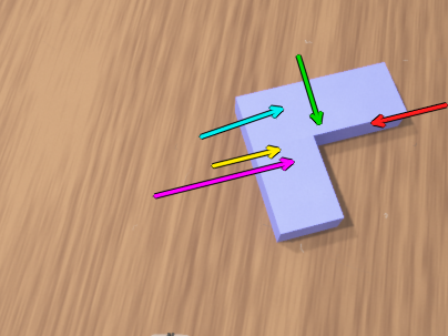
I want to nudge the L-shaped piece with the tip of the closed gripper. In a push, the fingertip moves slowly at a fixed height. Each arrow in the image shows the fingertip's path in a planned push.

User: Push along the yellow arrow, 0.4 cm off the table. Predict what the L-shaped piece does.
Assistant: It slides along with almost no turn.
